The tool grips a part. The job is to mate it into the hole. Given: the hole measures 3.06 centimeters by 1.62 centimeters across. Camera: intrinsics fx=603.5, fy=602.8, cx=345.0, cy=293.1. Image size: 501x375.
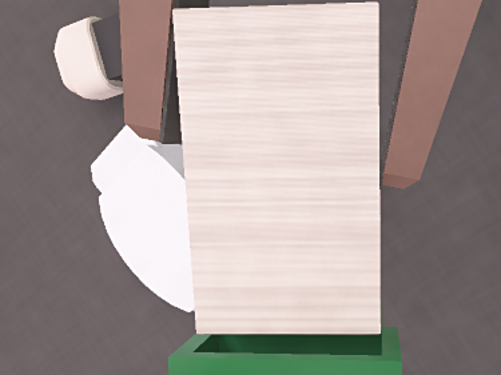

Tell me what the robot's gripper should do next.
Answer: It's lined up and straight, so slide it straight in.
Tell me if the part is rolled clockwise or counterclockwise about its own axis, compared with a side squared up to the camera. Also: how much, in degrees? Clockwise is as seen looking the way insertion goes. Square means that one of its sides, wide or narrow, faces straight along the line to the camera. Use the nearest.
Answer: Clockwise, 9°
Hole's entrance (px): (293, 340)
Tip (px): (294, 322)
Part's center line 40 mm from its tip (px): (284, 77)
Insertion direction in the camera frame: [0.00, 0.98, 0.19]
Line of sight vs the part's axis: 75°
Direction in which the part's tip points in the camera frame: [0.02, 0.98, 0.21]
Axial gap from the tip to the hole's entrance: 3.3 mm
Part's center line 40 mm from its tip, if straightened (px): (291, 78)
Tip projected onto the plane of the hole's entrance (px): (294, 340)
